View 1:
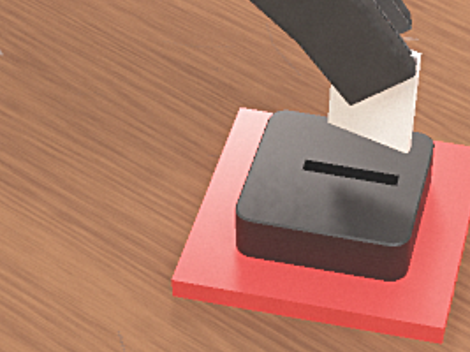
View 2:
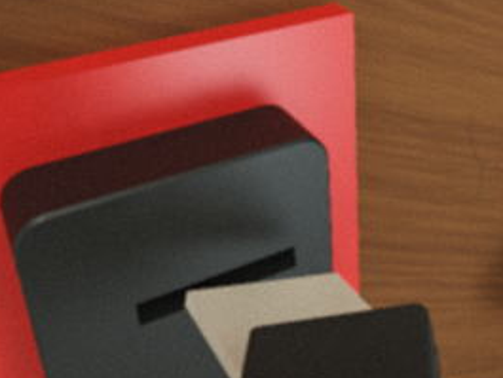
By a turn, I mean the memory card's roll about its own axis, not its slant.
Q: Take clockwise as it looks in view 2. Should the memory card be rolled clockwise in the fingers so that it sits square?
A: no
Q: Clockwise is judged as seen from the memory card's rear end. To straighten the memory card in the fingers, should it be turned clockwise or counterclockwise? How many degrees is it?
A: counterclockwise, 30.6°
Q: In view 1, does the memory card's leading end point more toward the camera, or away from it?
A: away
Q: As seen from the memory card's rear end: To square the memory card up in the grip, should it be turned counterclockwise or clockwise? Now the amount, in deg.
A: counterclockwise, 30.6°
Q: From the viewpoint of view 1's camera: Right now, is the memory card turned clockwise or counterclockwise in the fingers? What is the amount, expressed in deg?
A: clockwise, 30.6°
